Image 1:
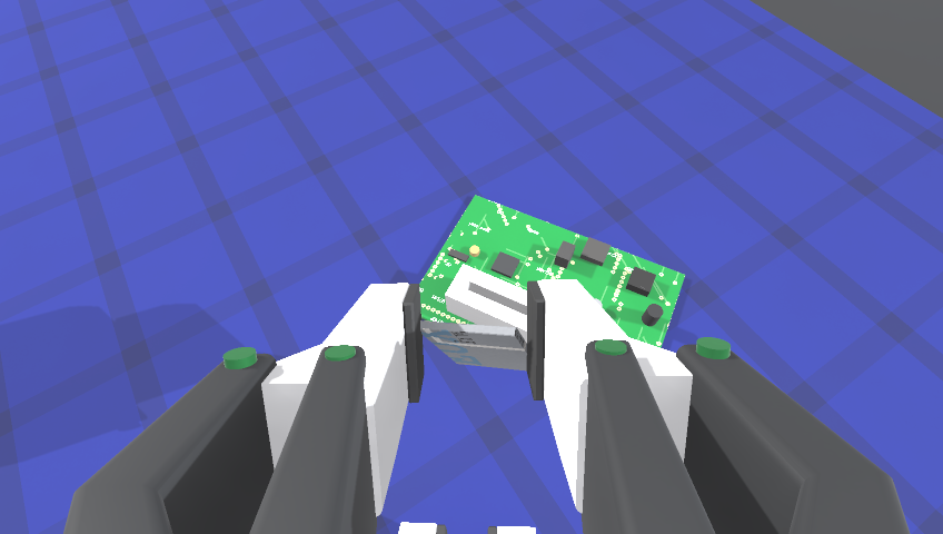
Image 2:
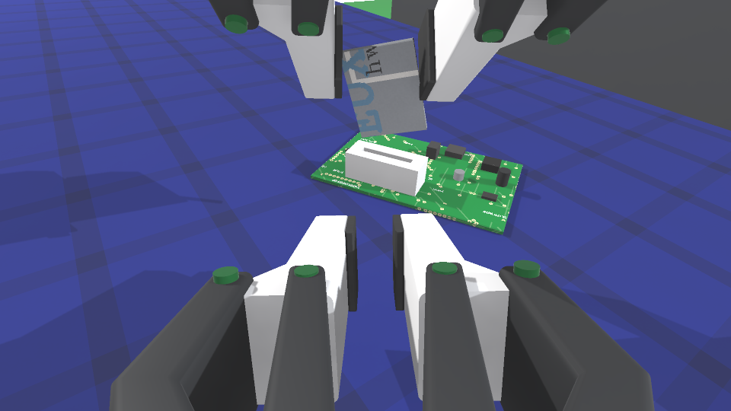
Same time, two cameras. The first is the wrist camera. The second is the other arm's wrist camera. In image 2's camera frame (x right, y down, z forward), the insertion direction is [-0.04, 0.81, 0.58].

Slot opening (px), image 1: (498, 298)
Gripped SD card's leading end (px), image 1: (497, 364)
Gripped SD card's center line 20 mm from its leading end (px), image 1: (478, 343)
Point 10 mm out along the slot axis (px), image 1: (499, 285)
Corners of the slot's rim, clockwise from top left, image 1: (469, 281), (532, 308), (528, 316), (465, 288)
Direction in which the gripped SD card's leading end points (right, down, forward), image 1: [0.29, 0.43, 0.86]
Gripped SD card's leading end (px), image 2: (394, 132)
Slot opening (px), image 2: (386, 154)
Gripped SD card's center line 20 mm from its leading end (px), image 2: (383, 81)
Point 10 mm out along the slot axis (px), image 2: (388, 135)
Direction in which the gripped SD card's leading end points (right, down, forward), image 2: [0.22, 0.74, 0.63]
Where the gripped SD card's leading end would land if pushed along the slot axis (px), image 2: (388, 197)
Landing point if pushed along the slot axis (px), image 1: (495, 393)
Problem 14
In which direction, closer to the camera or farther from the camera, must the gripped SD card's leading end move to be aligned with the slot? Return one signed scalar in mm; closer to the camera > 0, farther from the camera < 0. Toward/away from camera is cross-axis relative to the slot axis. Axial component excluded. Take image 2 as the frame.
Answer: -35.4
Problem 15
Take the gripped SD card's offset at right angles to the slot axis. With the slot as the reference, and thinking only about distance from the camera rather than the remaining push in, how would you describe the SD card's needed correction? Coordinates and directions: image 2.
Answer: Further from the camera
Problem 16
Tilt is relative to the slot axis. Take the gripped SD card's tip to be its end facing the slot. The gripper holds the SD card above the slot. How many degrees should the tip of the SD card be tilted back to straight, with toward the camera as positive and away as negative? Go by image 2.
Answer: +6°
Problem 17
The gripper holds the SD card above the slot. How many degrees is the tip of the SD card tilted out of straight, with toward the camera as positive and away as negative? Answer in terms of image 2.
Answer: -6°
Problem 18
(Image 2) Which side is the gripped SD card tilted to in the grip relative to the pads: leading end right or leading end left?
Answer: Right
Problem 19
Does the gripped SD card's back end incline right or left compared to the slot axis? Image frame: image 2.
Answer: Left
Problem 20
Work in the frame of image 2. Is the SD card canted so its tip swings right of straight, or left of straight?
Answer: Right
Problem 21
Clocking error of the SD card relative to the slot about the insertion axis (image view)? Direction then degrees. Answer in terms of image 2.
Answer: CCW 16 deg
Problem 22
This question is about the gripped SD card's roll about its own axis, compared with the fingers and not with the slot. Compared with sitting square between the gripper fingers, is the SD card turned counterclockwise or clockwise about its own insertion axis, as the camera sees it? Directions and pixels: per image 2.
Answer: Clockwise
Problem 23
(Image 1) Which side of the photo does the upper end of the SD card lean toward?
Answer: The left.
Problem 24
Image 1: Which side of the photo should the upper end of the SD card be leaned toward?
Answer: The right.
